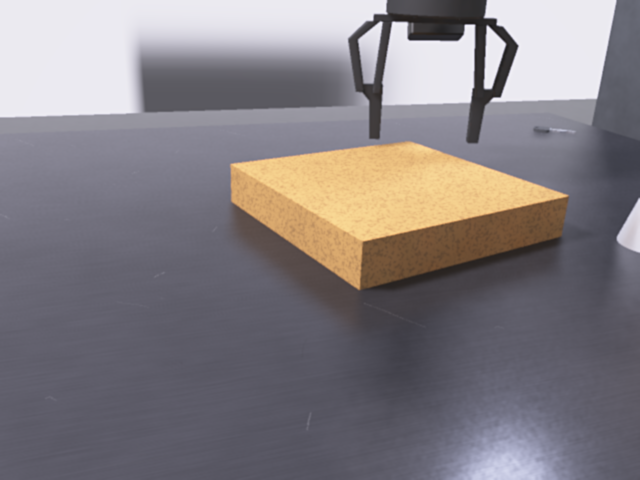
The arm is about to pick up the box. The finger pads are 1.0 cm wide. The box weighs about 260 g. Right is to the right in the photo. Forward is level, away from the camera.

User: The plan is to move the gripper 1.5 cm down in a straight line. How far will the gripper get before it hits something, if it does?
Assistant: About 0.8 cm
